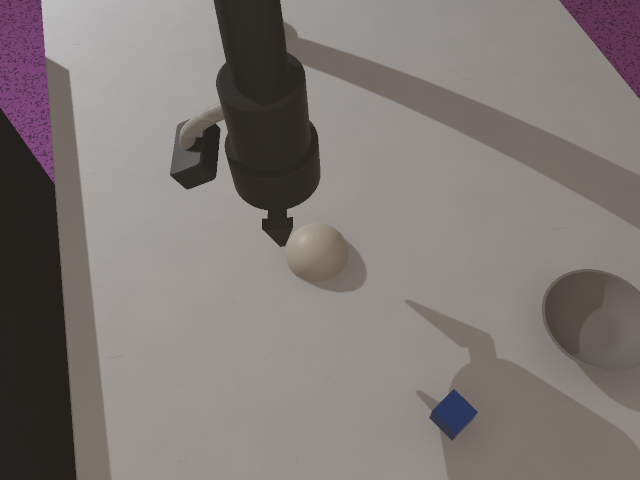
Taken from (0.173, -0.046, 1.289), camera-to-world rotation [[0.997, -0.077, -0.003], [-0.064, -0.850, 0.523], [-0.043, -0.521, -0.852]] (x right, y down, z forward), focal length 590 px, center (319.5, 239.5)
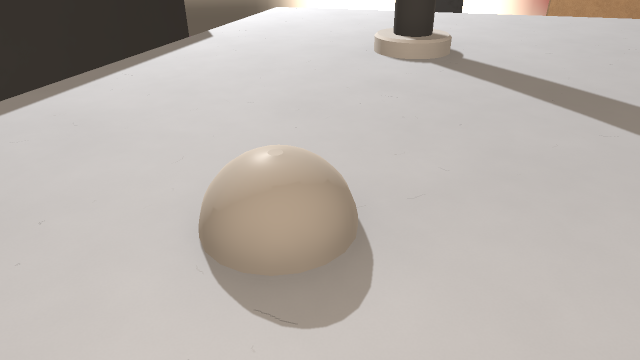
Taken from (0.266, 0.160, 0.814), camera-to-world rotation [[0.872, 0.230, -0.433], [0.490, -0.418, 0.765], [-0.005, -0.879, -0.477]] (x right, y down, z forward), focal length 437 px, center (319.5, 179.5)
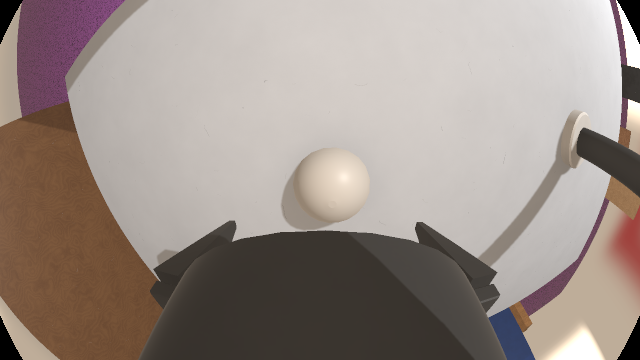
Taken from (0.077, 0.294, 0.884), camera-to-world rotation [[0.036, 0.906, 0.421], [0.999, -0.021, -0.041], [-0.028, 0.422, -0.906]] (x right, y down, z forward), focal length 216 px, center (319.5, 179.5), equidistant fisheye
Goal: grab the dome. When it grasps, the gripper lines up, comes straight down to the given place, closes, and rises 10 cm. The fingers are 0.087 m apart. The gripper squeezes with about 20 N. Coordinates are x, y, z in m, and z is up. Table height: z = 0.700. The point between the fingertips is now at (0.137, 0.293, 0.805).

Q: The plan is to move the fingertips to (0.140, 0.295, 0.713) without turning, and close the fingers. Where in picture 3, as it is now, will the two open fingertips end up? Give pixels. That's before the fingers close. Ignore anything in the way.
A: (278, 162) and (379, 162)

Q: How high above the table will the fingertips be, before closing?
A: 0.013 m

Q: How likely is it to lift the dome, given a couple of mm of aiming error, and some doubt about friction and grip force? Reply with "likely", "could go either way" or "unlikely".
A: unlikely

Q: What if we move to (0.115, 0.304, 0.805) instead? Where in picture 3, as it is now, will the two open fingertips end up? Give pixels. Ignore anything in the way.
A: (248, 183) and (445, 184)

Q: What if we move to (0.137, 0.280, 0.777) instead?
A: (233, 196) and (378, 197)

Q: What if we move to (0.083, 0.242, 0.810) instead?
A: (127, 129) and (302, 108)

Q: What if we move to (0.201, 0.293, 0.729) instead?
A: (280, 230) and (374, 231)
